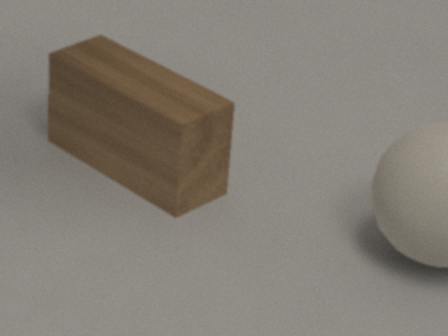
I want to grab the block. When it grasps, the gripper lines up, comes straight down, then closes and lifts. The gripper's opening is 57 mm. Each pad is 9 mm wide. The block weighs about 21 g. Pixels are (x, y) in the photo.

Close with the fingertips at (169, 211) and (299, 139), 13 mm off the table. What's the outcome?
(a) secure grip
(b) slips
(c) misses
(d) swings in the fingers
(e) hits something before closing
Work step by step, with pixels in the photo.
Way in: clear.
Between the pads: nothing. They close 3 mm to the side of it.
Answer: c
